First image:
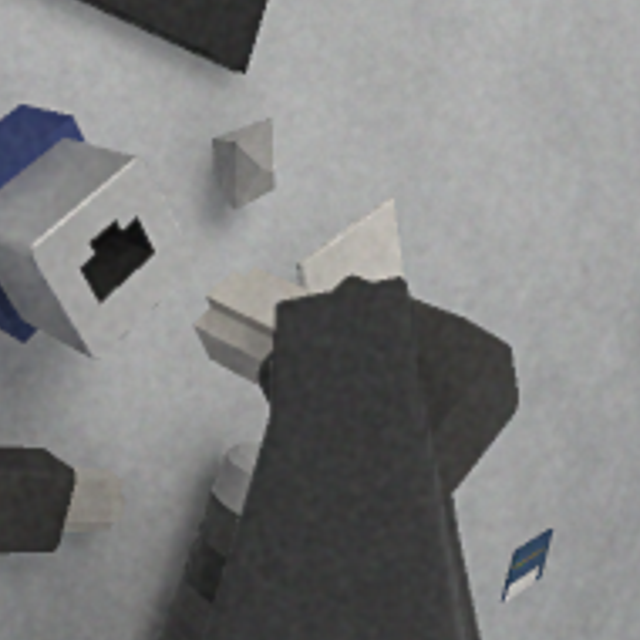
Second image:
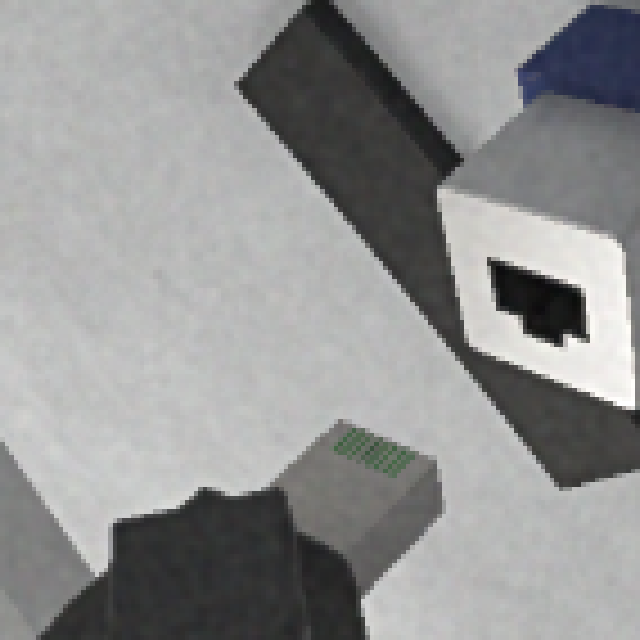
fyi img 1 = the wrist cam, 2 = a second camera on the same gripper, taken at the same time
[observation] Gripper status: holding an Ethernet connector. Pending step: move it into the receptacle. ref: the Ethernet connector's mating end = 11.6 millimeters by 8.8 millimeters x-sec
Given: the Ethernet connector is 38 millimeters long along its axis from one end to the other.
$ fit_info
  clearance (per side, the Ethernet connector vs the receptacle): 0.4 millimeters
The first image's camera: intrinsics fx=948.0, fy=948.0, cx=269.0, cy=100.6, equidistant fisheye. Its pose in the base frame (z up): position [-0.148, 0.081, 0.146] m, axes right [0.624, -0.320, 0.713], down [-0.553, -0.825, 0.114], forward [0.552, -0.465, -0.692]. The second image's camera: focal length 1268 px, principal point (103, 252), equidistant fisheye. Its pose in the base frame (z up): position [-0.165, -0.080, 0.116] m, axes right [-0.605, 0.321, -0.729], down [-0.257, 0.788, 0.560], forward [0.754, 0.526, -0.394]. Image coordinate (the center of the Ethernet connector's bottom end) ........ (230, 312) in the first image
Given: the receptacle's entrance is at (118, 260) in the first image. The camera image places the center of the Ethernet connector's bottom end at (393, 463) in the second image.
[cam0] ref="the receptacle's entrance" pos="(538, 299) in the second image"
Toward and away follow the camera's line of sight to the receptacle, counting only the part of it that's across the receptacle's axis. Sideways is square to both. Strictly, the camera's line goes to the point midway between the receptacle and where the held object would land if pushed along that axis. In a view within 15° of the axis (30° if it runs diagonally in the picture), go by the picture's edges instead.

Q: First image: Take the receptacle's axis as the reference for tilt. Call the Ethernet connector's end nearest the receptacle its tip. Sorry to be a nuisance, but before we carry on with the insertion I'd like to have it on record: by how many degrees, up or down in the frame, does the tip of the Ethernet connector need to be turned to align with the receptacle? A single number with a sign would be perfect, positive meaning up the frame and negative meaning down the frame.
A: -4°
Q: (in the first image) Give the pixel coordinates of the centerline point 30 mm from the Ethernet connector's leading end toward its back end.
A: (416, 400)
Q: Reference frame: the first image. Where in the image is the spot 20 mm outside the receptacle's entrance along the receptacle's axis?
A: (208, 295)
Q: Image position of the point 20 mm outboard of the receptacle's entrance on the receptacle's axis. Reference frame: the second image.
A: (420, 420)
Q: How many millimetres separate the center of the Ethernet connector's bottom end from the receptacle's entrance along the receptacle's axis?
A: 25.7 mm
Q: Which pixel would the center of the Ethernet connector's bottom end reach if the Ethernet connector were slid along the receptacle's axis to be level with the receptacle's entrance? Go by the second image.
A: (547, 303)
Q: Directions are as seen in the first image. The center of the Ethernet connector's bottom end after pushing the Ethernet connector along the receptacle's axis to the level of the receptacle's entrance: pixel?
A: (112, 264)
